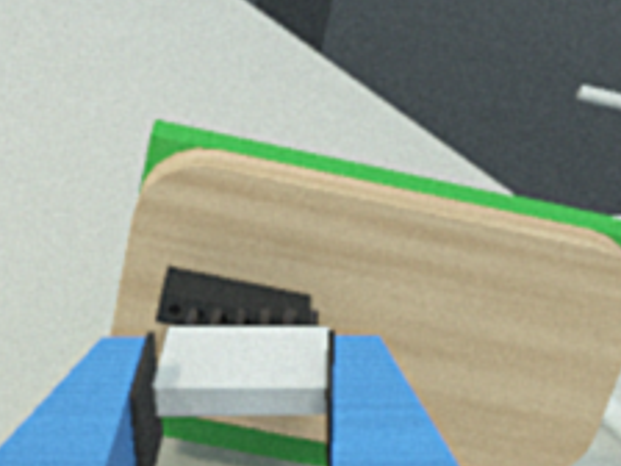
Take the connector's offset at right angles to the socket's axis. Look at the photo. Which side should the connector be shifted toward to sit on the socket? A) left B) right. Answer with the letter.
A
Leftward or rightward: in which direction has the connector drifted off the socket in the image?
Rightward
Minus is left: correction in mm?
-3 mm
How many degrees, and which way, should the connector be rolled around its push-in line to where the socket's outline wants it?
14° clockwise.
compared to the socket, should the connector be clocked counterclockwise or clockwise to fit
clockwise
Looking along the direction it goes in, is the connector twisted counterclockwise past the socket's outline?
Yes.
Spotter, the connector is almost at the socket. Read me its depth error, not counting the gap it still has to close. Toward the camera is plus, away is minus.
+5 mm
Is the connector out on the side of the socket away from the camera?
No
